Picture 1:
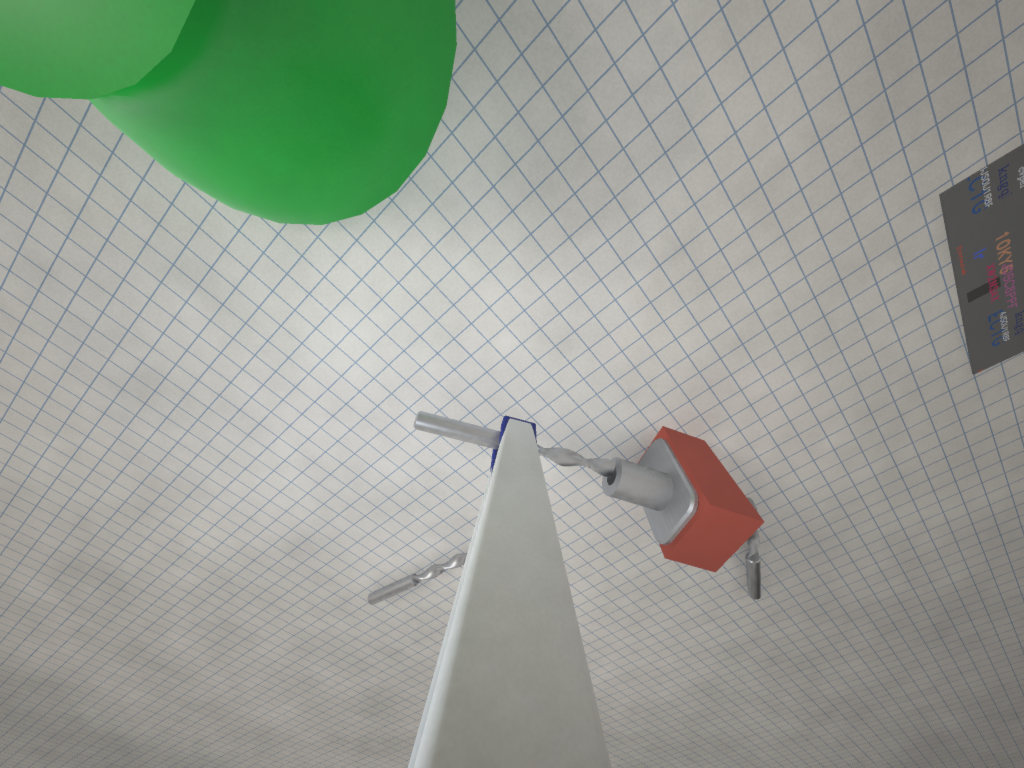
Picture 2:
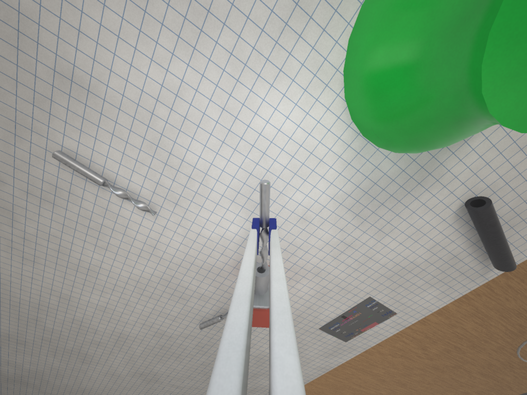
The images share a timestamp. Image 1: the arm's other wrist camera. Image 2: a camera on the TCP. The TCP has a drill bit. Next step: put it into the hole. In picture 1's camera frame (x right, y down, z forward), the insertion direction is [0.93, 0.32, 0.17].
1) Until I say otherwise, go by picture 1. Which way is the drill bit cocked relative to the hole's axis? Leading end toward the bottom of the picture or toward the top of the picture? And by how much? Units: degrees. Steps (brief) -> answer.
Leading end at (612, 469)
50 mm back along its center line: (493, 439)
If it were straight, that would be at (496, 432)
The difference has a component of 7.1 px toward the bottom of the picture
At about 2.6 px/mm, that's 7.1 / 2.6 = 2.7 mm
Its tail end leans asin(2.7 / 50) = 3° that way, so its leading end points toward the top of the picture
=> Up, 3°
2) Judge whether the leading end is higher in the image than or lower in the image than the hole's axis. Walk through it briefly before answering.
Leading end at (612, 469), hole at (611, 476)
Gap along the axis ≈ 0.4 mm
Pushed straight in, it lands at (613, 469)
Its miss has a component of 6.7 px toward the top of the picture
Scale that way ≈ 2.48 px/mm
Offset = 6.7 / 2.48 = 2.7 mm
=> Higher
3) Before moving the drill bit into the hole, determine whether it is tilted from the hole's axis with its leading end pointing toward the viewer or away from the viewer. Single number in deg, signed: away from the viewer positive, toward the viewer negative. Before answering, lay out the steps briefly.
If it were straight, the drill bit would be seen about 64° from end-on
It's seen about 66° from end-on
Its tail end leans 66 - 64 = 2° away from the viewer, so its leading end points toward the viewer
=> -2
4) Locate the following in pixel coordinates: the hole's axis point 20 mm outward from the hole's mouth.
(566, 462)
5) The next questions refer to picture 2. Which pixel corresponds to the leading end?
(263, 268)
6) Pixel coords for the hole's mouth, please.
(261, 269)
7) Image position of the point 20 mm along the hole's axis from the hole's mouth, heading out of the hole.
(262, 252)
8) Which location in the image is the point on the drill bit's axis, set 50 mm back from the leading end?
(264, 219)
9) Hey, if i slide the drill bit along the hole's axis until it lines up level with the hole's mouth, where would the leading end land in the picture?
(263, 268)
